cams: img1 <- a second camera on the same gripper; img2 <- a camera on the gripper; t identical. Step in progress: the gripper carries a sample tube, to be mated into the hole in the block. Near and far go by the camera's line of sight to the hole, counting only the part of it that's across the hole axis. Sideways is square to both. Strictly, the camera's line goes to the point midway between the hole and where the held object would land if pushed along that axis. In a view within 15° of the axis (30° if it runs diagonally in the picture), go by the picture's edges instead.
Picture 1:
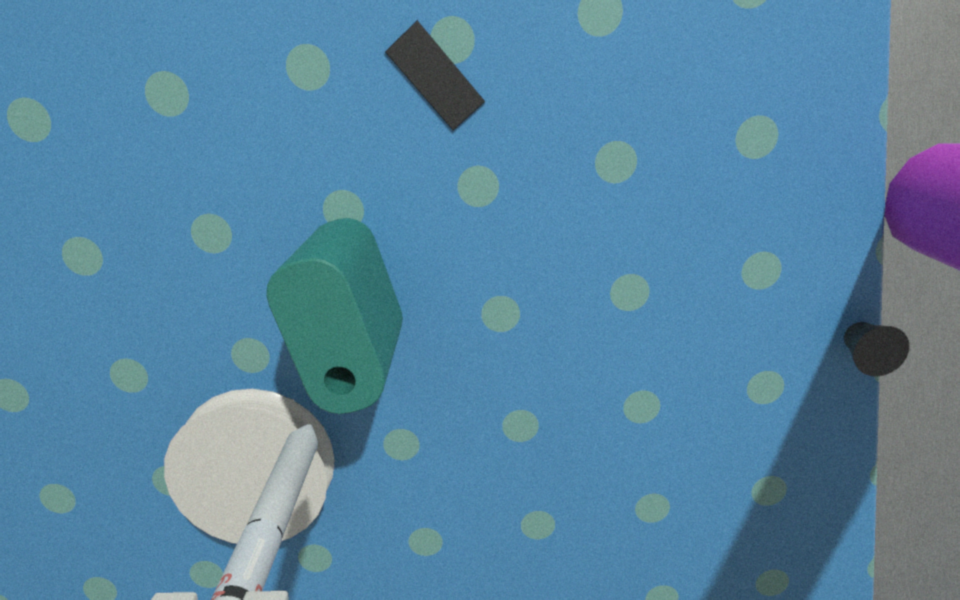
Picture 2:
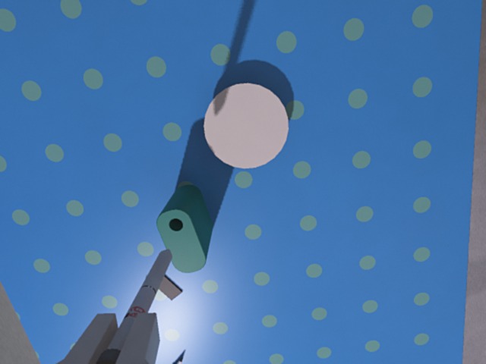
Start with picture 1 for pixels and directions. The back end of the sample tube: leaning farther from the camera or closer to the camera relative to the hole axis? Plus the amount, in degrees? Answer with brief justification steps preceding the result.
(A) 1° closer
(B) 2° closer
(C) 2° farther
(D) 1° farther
Tip at [308, 427]
50 mm back along its center line: [259, 544]
If it were straight, that would be at [257, 538]
The difference has a component of 4.9 px farther from the camera
At about 3.49 px/mm, that's 4.9 / 3.49 = 1.4 mm
Its back end leans asin(1.4 / 50) = 2° that way, so its tip points closer to the camera
Answer: C
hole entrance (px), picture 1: [339, 380]
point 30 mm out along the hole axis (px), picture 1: [321, 423]
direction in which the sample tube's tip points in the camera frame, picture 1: [-0.01, -0.36, 0.93]
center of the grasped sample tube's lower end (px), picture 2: [168, 250]
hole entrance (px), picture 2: [176, 224]
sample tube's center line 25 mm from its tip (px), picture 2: [158, 270]
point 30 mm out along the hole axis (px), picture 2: [167, 243]
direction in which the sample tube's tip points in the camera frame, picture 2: [0.00, -0.26, 0.96]
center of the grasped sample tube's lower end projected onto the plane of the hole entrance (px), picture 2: [179, 227]
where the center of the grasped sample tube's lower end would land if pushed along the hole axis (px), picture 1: [332, 375]
